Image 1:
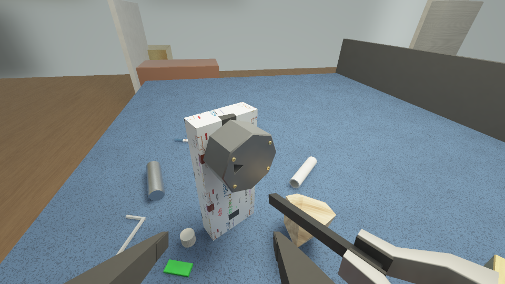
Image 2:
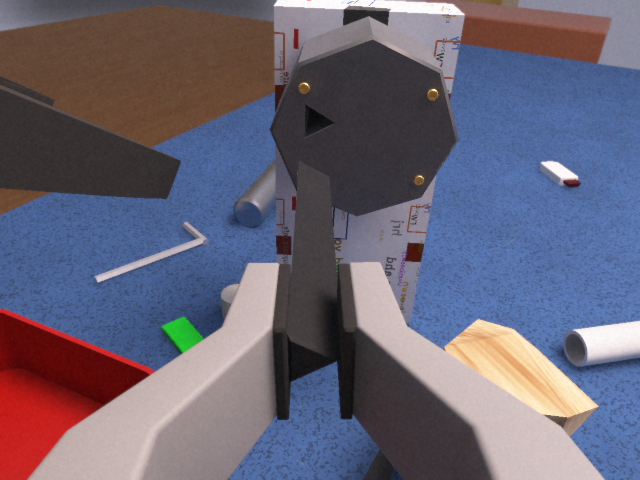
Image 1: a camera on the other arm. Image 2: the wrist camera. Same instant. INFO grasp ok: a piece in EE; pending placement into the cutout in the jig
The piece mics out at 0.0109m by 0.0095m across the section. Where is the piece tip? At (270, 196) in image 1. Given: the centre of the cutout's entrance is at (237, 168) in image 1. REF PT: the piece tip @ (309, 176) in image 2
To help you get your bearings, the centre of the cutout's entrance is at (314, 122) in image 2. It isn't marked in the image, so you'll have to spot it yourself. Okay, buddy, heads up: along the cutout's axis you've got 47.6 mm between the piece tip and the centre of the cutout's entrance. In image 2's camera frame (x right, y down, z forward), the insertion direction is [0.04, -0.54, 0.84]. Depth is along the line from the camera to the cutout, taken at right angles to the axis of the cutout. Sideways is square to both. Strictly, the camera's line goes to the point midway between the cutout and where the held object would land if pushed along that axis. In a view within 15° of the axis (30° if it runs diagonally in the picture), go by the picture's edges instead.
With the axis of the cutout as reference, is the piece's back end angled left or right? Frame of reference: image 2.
right

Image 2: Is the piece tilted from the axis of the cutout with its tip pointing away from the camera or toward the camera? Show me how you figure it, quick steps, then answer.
Tip at (309, 176)
50 mm back along its center line: (308, 256)
If it were straight, that would be at (296, 269)
The difference has a component of 14.4 px toward the camera
At about 3.52 px/mm, that's 14.4 / 3.52 = 4.1 mm
Its back end leans asin(4.1 / 50) = 5° that way, so its tip points away from the camera
Answer: away

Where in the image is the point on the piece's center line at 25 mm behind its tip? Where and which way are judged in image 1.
(294, 213)

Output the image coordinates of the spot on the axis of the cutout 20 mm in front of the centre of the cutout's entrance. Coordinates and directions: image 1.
(249, 178)

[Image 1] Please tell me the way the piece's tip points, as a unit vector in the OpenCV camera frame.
[-0.68, -0.34, 0.66]

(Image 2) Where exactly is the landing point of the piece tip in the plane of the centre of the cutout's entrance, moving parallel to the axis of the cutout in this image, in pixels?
(316, 123)

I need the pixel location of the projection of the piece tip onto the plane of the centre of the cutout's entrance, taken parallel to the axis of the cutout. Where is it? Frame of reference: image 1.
(237, 168)

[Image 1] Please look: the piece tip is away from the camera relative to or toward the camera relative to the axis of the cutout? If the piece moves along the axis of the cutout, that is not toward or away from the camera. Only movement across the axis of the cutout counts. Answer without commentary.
away
